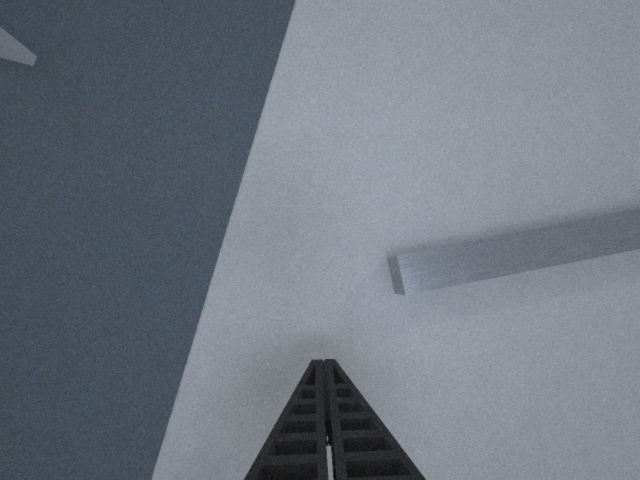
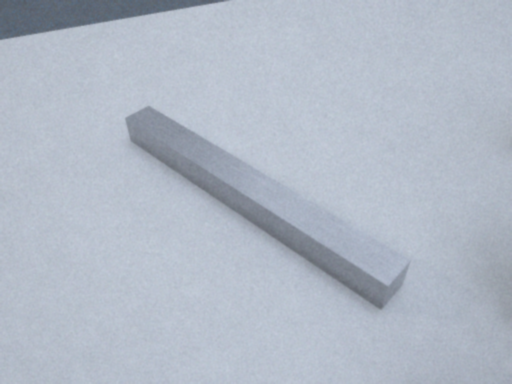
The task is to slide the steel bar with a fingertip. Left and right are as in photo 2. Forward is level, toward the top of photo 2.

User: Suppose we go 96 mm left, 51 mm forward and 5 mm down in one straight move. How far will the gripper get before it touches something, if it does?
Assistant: All the way
